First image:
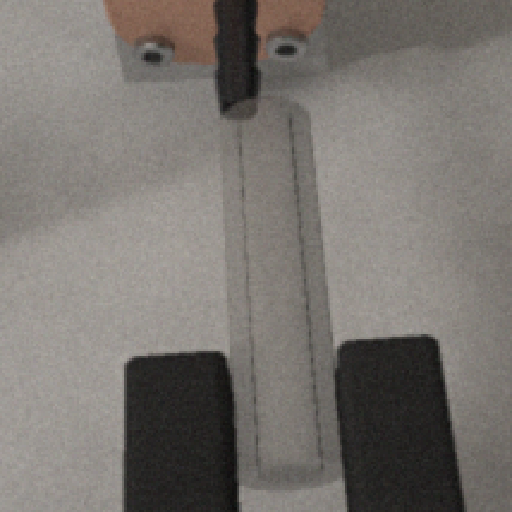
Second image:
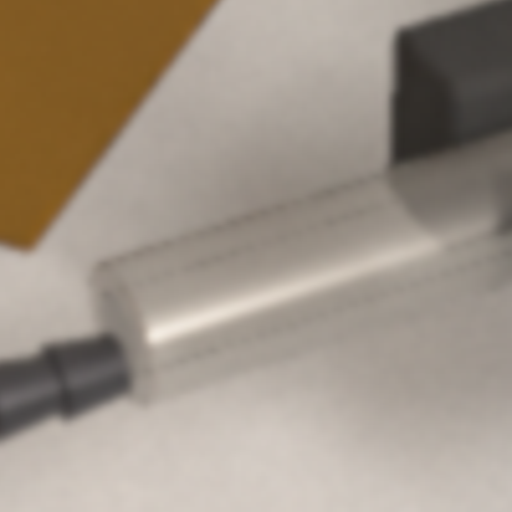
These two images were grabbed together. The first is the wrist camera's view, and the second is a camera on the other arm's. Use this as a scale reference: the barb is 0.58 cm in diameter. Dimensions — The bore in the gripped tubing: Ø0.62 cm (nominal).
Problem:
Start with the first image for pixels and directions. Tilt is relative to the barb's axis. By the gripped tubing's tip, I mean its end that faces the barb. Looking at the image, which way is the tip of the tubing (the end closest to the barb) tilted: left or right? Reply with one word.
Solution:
left
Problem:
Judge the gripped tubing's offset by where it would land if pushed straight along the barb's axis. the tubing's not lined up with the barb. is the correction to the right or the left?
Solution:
to the left
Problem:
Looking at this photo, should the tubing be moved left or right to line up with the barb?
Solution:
It should be moved left.
